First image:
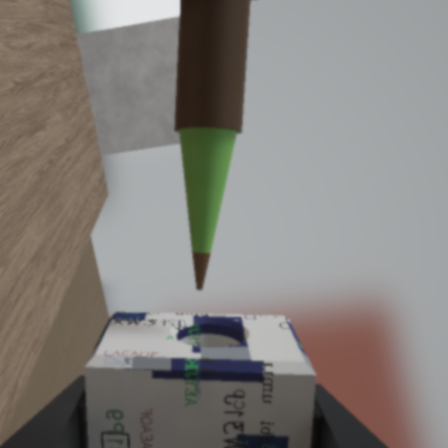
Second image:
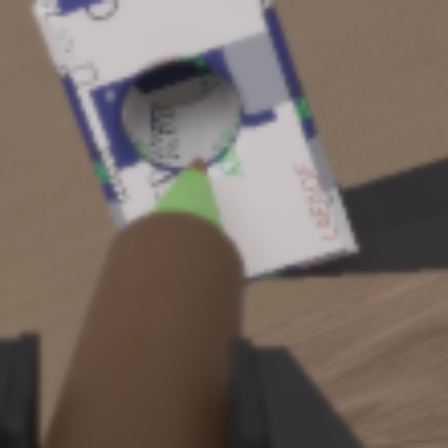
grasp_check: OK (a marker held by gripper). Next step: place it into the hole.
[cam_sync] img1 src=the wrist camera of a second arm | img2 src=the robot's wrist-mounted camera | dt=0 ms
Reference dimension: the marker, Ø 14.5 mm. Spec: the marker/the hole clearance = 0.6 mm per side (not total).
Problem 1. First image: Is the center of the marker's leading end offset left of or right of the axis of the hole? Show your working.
Leading end at [199, 289], hole at [209, 331]
Gap along the axis ≈ 10.4 mm
Pushed straight in, it lands at [198, 332]
Its miss has a component of 11.0 px left
Scale that way ≈ 4.36 px/mm
Offset = 11.0 / 4.36 = 2.5 mm
Final answer: left

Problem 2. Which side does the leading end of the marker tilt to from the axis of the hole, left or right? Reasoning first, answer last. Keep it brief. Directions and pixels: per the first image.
Leading end at [199, 289]
50 mm back along its center line: [212, 55]
If it were straight, that would be at [202, 50]
The difference has a component of 9.2 px right
At about 4.93 px/mm, that's 9.2 / 4.93 = 1.9 mm
Its rear end leans asin(1.9 / 50) = 2° that way, so its leading end points left
Final answer: left

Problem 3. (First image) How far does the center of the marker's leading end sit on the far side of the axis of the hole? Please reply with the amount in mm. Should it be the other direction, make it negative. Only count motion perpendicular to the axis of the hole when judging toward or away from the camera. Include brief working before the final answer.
The first image: leading end at [199, 289], hole at [209, 331]
The second image: leading end at [198, 162], hole at [182, 120]
Let g be the gap along the axis, d the offset away from the first image's camera, and s the offset to the right in the first image
s ≈ -2.5 mm
In the first image it looks 9.2 mm out along the axis: 0.92 g + 0.38 d = 9.2
In the second image it looks 1.5 mm across the axis (right is positive): -0.97 d - 0.22 s = 1.5
Solving: g = 10.4 mm, d = -1.0 mm
Final answer: -1.0

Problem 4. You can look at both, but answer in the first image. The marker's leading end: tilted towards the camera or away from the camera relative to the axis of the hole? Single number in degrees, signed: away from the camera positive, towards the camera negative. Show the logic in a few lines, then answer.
Leading end at [199, 289]
50 mm back along its center line: [212, 55]
If it were straight, that would be at [202, 50]
The difference has a component of 4.3 px away from the camera
At about 0.82 px/mm, that's 4.3 / 0.82 = 5.2 mm
Its rear end leans asin(5.2 / 50) = 6° that way, so its leading end points towards the camera
Final answer: -6
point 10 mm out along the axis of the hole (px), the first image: [210, 290]
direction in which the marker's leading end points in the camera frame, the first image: [-0.04, 0.99, 0.15]
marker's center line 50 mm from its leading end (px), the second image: [159, 345]
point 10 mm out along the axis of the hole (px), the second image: [184, 145]
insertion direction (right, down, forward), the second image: [0.10, -0.26, 0.96]
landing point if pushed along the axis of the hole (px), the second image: [195, 135]

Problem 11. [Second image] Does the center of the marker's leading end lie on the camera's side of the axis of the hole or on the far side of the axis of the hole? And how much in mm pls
far side, 2.3 mm

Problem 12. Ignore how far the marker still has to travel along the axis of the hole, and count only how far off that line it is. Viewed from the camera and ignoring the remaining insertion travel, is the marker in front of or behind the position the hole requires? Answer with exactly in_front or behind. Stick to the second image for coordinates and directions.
behind
